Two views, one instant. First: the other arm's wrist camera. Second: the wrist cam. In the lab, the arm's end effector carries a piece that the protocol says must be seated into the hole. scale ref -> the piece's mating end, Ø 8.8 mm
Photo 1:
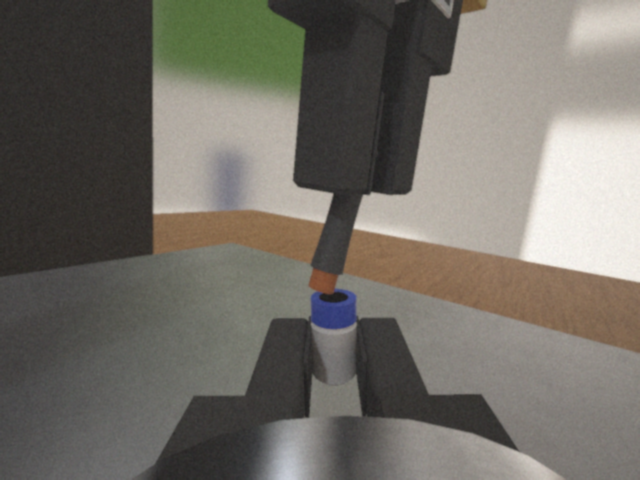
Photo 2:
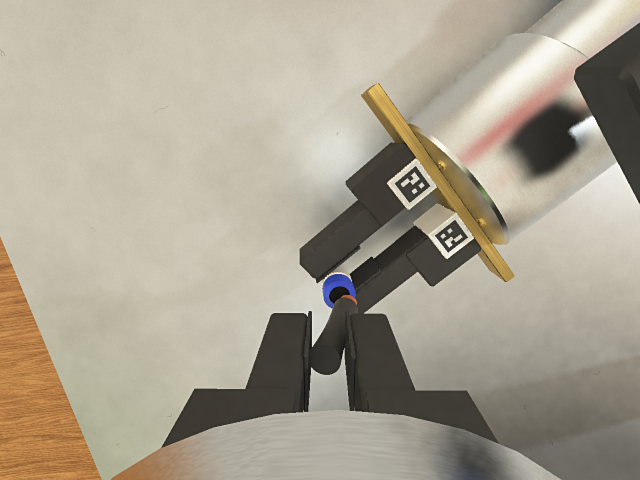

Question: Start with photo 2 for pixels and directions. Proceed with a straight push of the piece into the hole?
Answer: No. Tilt the piece's rear end 15 degrees right and 11 degrees away from the camera, pivoting on its tip. Shift the piece 3 mm left and 3 mm towards the camera. Then push it straight in.
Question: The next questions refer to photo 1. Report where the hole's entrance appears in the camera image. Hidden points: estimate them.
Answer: [333, 296]
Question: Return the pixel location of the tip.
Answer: [320, 289]
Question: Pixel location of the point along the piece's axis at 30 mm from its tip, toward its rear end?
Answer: [346, 201]
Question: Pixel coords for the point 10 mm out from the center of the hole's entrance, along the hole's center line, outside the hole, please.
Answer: [333, 268]
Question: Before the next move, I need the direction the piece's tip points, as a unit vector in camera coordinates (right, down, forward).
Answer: [-0.27, 0.96, 0.06]
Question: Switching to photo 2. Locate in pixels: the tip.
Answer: [348, 303]
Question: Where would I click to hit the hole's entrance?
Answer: [339, 295]
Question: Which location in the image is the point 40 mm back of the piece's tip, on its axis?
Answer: [329, 347]
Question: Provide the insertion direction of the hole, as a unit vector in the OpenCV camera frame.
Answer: [-0.07, -0.33, 0.94]
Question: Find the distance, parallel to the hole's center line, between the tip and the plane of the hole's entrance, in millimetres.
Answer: 3 mm
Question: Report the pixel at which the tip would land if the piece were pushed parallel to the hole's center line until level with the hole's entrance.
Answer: [347, 300]
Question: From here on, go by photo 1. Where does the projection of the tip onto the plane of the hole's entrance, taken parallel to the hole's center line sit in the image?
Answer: [320, 298]
